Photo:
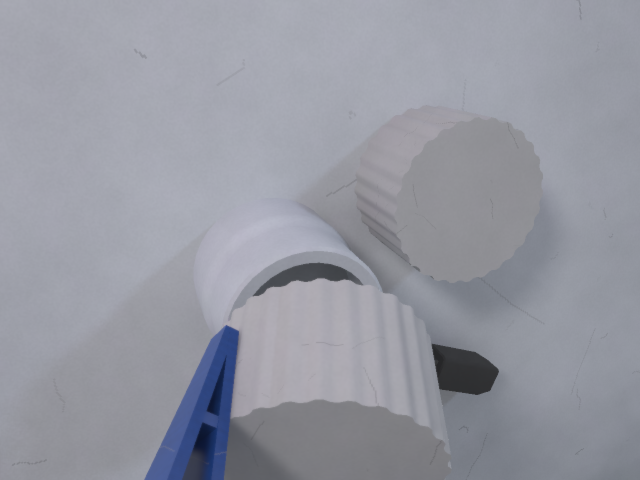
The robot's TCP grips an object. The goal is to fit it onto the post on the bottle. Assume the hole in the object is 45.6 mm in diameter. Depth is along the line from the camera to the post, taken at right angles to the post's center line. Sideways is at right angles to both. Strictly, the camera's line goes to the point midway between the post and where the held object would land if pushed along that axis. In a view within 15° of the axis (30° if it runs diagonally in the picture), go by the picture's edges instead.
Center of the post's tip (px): (308, 328)
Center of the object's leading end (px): (324, 353)
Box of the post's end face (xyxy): [225, 251, 383, 400]
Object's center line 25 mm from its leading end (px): (324, 451)
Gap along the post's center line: 13 mm
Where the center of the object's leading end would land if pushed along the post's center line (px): (307, 328)

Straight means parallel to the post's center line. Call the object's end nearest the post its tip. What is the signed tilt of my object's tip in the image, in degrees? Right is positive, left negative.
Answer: 26.4°

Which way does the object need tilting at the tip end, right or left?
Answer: Left

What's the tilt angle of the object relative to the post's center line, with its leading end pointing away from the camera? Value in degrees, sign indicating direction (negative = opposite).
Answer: -9.8

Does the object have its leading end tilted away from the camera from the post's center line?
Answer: No
